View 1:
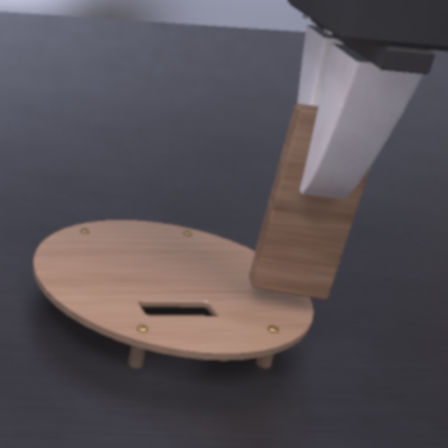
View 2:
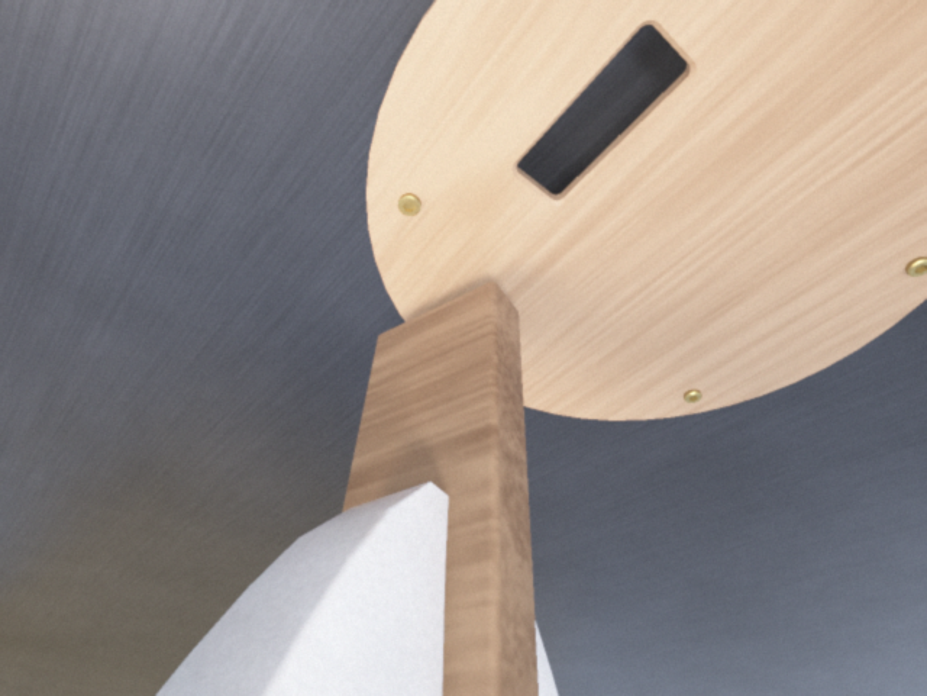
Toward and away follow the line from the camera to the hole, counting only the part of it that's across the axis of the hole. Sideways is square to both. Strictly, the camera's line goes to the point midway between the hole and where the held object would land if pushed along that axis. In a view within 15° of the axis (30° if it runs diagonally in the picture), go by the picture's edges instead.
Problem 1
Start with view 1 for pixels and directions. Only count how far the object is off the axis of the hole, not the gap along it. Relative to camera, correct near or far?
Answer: Near
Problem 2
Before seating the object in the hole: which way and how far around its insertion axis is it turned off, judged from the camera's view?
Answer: clockwise 19°
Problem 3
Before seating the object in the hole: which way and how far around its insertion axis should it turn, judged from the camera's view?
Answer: counterclockwise 19°
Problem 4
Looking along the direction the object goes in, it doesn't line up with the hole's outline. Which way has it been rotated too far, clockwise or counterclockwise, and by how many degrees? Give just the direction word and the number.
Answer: clockwise 19
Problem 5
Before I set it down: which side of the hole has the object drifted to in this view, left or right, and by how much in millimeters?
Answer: Right, 35.2 millimeters
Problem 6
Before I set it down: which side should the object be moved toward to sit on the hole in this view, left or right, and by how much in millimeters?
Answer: Left, 35.2 millimeters
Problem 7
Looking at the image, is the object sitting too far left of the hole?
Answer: No
